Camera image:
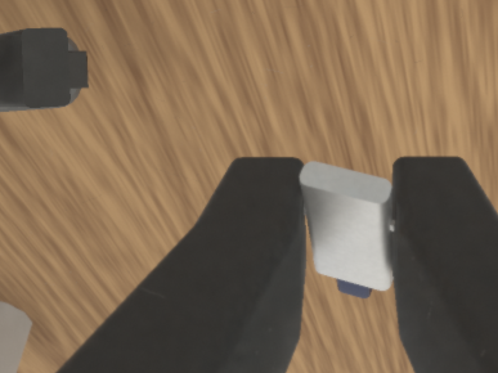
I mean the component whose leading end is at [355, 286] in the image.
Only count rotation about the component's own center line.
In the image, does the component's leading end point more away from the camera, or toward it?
away
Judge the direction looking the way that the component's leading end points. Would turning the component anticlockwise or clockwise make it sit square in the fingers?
anticlockwise
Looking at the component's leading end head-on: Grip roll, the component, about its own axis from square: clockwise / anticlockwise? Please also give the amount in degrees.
18° anticlockwise
